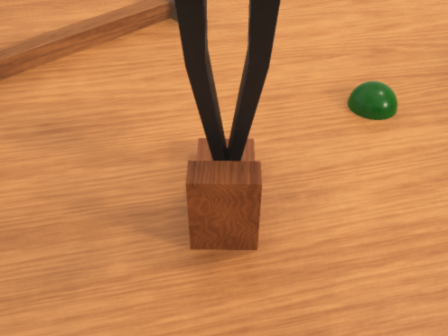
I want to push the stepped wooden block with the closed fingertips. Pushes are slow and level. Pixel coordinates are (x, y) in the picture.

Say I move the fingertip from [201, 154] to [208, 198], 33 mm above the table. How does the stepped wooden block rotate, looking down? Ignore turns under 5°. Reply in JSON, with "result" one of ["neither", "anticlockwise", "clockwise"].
{"result": "anticlockwise"}
